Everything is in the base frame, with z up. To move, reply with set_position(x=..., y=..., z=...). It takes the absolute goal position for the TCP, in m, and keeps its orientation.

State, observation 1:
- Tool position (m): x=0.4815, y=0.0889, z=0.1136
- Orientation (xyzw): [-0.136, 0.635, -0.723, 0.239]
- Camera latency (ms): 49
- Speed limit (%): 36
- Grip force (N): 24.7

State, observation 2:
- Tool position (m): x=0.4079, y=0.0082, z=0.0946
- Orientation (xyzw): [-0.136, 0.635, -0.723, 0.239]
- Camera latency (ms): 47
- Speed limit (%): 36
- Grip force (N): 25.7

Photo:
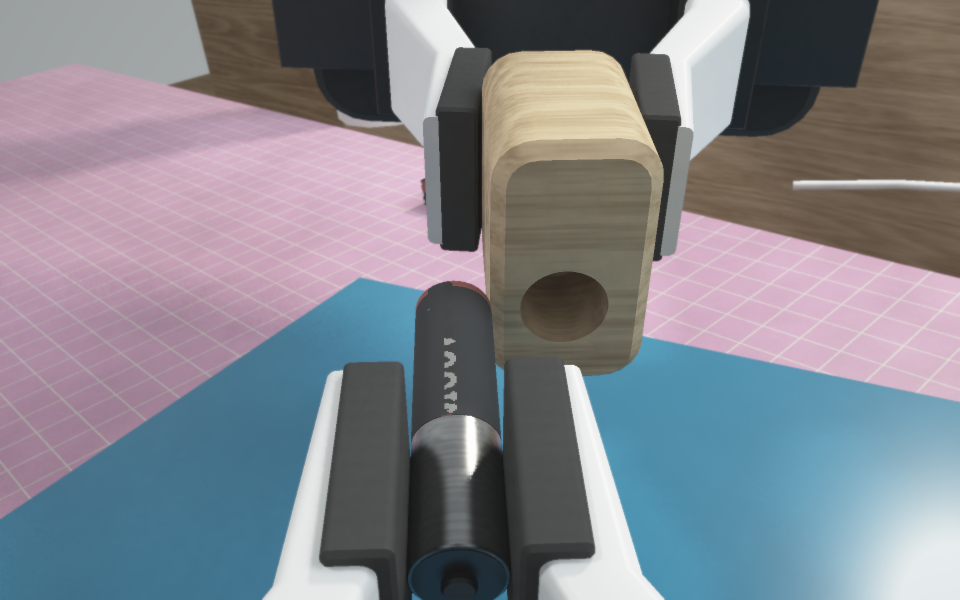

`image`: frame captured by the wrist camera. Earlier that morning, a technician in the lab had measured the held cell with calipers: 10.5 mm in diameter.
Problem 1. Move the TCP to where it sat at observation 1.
set_position(x=0.4815, y=0.0889, z=0.1136)
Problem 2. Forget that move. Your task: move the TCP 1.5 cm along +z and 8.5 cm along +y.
set_position(x=0.4079, y=0.0932, z=0.1096)
